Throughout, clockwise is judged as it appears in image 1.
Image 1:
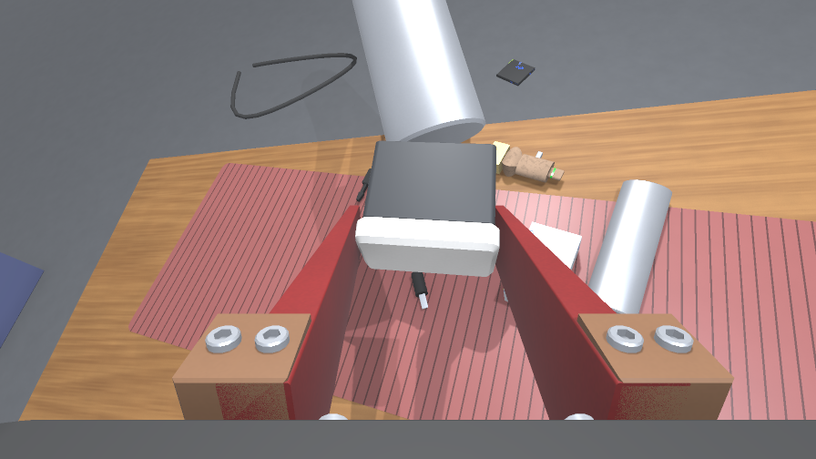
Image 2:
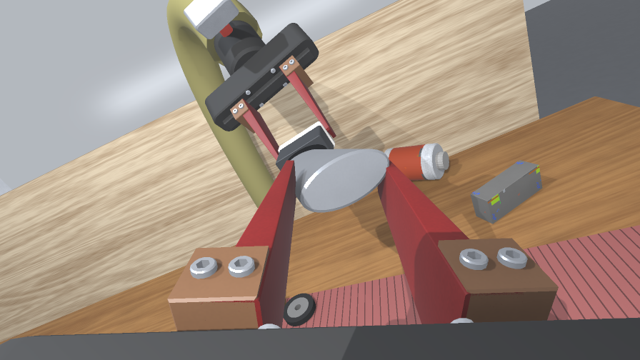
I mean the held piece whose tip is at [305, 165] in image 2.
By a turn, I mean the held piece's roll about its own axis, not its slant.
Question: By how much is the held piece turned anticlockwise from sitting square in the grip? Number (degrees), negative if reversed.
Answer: -25
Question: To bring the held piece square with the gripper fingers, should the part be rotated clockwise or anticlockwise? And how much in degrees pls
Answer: 25° anticlockwise
